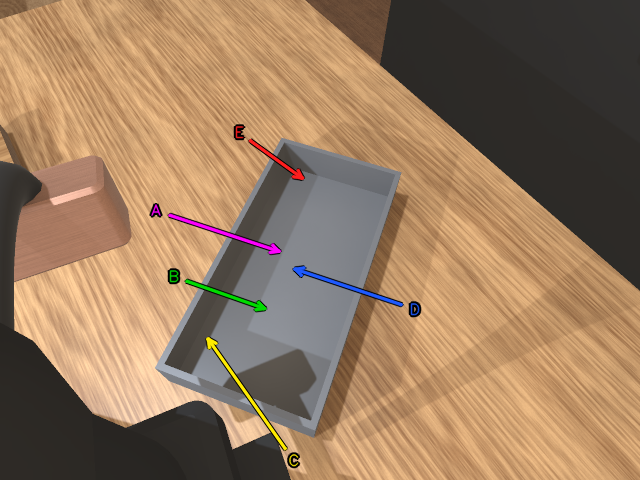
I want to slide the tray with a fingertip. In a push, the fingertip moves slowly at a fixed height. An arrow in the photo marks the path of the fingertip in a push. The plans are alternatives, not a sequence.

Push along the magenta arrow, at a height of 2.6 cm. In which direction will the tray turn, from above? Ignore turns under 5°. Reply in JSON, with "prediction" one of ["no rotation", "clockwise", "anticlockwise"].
{"prediction": "no rotation"}

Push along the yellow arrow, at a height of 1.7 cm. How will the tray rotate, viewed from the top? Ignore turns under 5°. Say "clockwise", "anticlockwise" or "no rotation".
clockwise

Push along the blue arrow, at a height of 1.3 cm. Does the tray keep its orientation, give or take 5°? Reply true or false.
true
